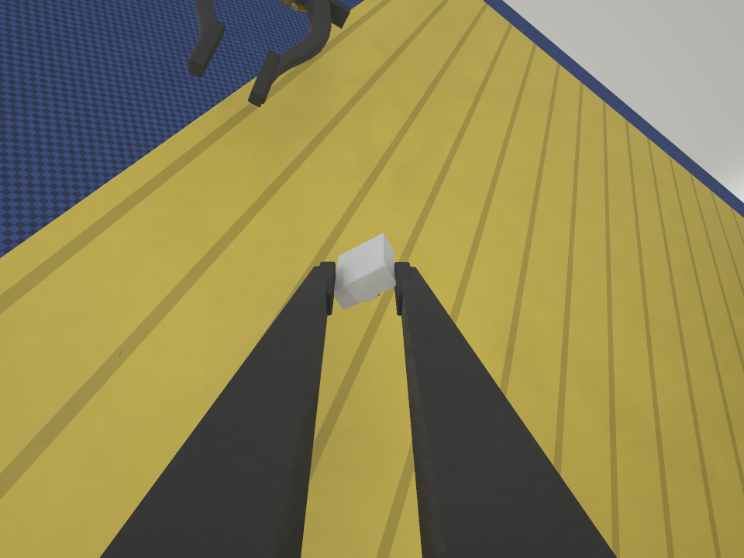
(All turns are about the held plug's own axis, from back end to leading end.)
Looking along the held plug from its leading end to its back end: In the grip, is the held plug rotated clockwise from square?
Yes
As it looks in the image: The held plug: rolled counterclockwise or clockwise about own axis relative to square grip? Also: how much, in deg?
31 degrees counterclockwise
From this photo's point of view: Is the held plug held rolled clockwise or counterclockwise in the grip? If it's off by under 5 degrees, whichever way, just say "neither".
Counterclockwise
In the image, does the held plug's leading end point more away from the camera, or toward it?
Away
